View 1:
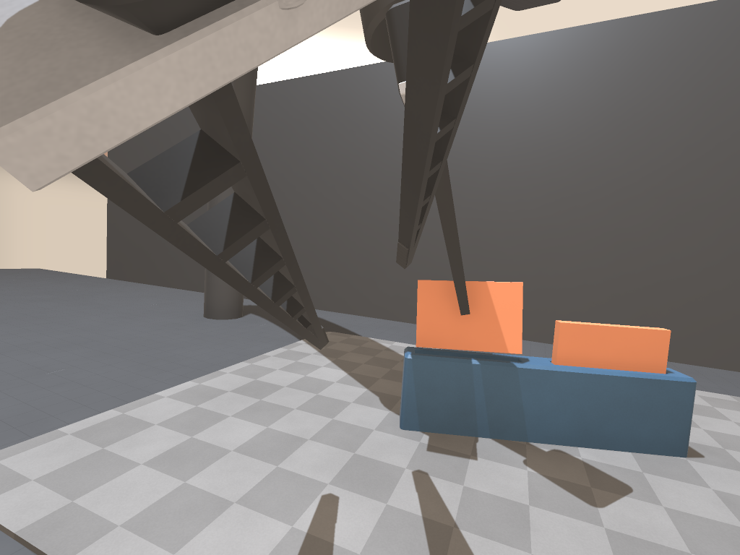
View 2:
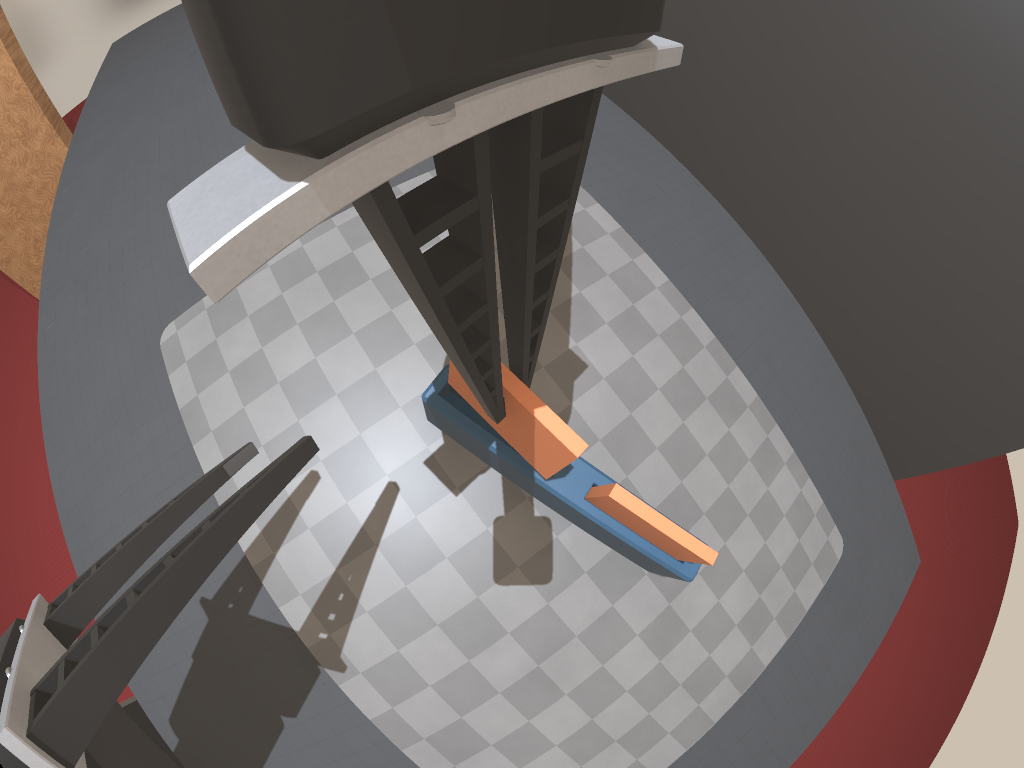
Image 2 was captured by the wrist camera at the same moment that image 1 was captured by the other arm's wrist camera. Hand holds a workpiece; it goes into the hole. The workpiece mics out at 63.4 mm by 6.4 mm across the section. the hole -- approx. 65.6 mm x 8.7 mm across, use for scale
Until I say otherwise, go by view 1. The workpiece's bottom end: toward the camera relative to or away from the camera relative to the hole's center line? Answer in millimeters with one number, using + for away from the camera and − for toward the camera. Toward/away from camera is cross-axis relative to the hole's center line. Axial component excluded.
0.0

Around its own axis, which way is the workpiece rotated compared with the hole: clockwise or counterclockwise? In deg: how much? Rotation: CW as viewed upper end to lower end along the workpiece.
10° clockwise

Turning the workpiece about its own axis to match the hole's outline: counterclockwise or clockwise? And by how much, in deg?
10° counterclockwise

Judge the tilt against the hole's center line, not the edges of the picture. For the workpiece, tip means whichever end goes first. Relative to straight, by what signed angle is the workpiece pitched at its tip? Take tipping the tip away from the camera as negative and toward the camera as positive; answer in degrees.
+5°

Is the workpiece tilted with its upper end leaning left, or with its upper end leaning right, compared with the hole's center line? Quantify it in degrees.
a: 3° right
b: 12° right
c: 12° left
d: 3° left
d

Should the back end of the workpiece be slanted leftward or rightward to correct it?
It should be slanted rightward.
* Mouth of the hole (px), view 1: (467, 355)
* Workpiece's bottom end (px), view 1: (467, 349)
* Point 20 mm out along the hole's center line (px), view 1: (469, 324)
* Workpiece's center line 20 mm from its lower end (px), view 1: (467, 317)
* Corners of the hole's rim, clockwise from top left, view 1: (414, 349), (518, 357), (522, 361), (415, 352)
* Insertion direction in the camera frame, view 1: [-0.06, 1.00, 0.07]
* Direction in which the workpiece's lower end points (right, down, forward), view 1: [-0.03, 1.00, -0.04]
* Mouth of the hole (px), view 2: (500, 428)
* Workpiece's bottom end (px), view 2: (500, 426)
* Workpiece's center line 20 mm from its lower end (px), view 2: (508, 411)
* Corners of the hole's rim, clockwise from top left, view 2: (449, 380), (562, 461), (552, 476), (438, 394)
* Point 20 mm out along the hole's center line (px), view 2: (506, 419)
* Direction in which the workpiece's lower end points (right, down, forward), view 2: [-0.18, 0.41, 0.90]
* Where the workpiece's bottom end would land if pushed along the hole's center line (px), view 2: (499, 427)
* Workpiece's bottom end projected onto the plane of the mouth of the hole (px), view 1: (466, 355)
